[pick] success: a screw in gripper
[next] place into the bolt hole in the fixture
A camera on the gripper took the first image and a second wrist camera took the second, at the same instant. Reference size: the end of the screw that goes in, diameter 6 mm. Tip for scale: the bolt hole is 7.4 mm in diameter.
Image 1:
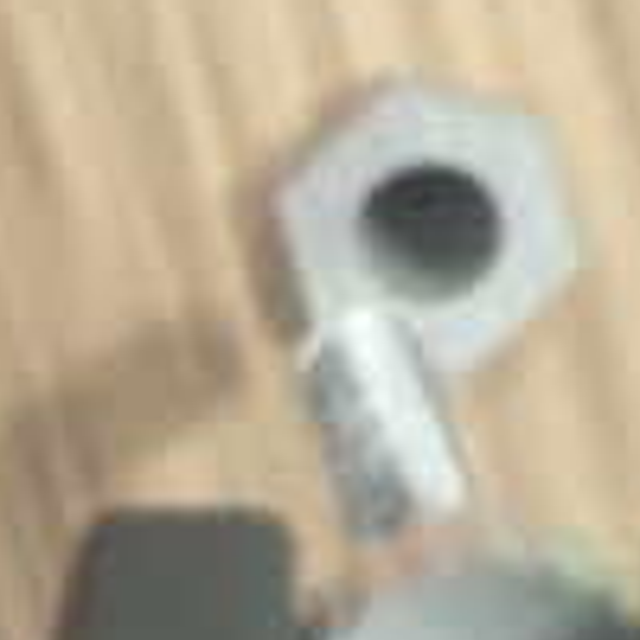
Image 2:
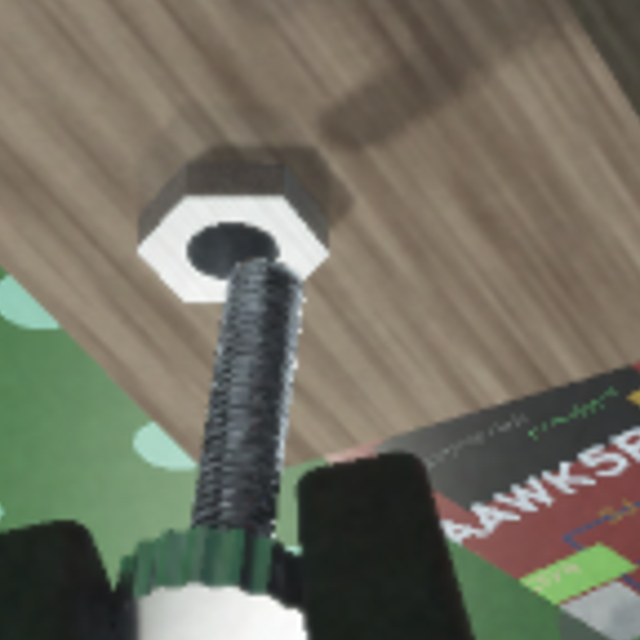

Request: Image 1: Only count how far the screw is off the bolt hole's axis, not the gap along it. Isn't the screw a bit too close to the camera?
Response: No

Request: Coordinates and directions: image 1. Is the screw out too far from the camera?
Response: Yes

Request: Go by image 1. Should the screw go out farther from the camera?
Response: No

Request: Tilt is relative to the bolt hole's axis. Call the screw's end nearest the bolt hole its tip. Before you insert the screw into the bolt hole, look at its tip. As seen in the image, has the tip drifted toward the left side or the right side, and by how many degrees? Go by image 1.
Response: The left side, 5 degrees

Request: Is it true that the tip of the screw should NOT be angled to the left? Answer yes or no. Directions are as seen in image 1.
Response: yes

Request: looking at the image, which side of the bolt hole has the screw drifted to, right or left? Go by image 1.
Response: left

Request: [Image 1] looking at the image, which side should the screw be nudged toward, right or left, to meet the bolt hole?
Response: right

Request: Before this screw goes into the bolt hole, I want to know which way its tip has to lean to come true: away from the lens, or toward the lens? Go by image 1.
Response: Away from the lens

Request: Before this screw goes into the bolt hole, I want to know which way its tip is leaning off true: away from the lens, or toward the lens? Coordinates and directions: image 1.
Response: Toward the lens

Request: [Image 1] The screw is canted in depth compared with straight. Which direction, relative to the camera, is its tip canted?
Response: Toward the camera
